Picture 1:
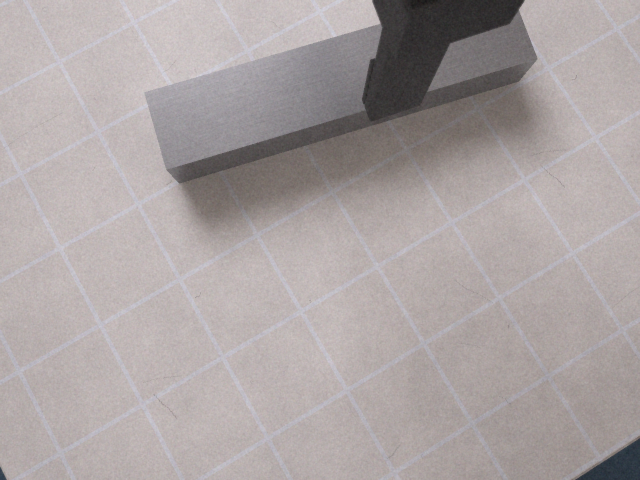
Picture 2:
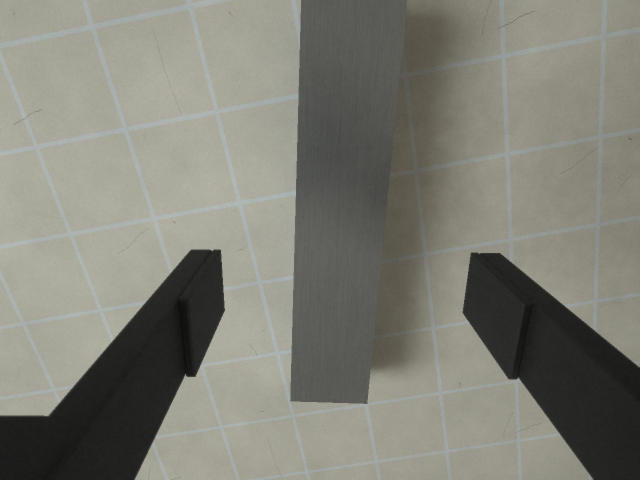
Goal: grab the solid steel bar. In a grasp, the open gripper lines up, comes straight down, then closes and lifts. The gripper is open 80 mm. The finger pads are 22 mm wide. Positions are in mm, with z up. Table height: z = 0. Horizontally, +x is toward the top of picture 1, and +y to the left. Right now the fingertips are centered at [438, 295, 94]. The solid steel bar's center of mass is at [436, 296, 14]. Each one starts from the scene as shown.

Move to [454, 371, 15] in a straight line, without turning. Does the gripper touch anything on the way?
Yes.

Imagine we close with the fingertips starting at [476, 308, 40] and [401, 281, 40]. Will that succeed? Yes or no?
No

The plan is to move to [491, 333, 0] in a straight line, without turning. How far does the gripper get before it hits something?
About 80 mm
